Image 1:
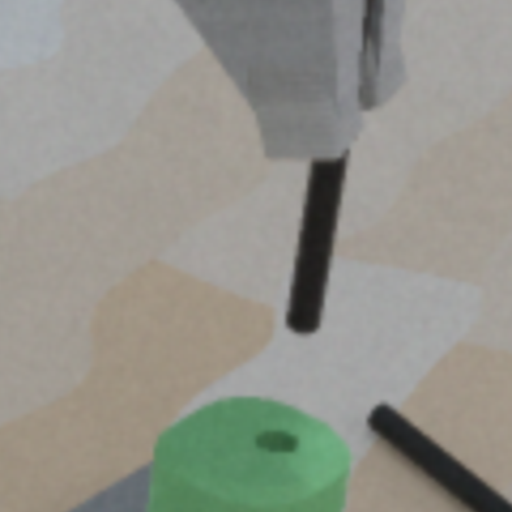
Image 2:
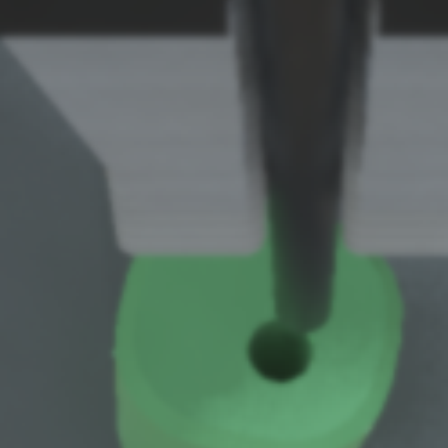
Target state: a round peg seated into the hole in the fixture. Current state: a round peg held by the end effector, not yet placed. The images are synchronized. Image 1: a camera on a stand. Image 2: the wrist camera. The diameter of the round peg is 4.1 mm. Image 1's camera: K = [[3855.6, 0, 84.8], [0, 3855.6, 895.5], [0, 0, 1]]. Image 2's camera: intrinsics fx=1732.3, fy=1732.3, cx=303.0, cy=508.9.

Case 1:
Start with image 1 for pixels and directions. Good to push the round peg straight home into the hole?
No. Tilt the round peg's tail end 6.3° further from the camera, pivoting on its leading end. Shift the round peg 0.11 cm to the left. Then slide it straight in.
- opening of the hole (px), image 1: (277, 441)
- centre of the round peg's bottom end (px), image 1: (302, 328)
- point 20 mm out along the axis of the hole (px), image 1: (297, 289)
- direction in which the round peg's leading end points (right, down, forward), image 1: [-0.09, 0.72, 0.69]
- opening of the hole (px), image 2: (280, 350)
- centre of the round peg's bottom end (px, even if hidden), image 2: (303, 307)
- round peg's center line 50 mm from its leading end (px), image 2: (303, 21)
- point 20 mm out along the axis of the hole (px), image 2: (305, 271)
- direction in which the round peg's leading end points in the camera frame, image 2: [0.00, 0.12, 0.99]
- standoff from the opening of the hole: 1.53 cm
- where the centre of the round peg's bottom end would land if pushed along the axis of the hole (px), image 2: (284, 363)
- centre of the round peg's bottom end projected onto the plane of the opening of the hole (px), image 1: (286, 442)
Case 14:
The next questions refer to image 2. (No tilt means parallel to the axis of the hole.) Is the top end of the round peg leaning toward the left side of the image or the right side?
Left side
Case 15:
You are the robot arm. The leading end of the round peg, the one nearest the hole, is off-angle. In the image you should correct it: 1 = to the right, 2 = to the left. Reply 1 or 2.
2
